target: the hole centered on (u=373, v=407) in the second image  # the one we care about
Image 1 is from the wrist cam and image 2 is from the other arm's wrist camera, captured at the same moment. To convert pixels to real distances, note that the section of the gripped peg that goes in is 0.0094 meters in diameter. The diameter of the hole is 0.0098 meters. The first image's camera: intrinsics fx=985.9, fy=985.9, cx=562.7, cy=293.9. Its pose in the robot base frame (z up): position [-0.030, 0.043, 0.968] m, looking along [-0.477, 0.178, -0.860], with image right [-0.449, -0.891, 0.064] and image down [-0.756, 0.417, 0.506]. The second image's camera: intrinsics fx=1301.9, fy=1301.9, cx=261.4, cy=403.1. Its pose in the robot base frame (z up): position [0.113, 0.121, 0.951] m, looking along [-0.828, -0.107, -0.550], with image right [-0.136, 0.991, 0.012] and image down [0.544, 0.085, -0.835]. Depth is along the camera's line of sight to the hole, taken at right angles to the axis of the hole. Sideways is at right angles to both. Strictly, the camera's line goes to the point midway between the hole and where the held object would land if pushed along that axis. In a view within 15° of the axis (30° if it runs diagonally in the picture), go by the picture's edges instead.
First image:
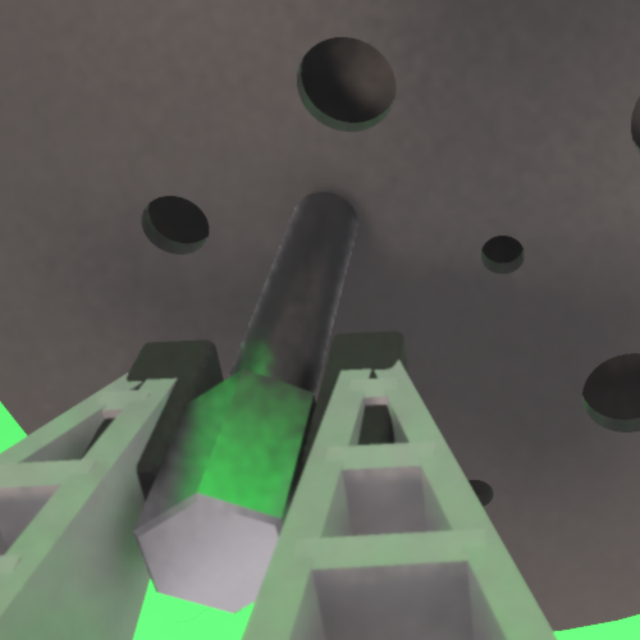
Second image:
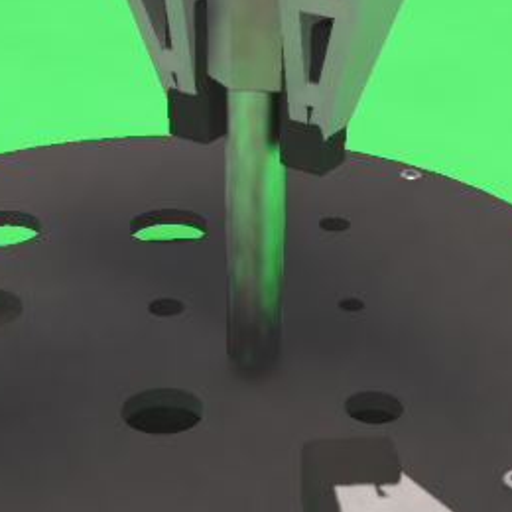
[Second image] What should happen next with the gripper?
Move the gripped peg 20.4 mm right and 10.4 mm closer to the camera. Then slide it straight in.
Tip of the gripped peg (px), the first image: (325, 221)
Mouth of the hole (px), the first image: (175, 225)
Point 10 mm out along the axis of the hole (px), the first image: (156, 257)
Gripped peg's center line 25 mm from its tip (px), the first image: (296, 310)
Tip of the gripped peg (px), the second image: (253, 351)
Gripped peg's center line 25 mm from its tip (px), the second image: (255, 217)
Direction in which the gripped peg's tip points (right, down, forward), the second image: [-0.01, 0.83, 0.55]
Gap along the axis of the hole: 3.6 mm
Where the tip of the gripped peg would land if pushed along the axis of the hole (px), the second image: (253, 369)
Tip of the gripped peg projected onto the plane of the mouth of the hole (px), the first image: (329, 210)
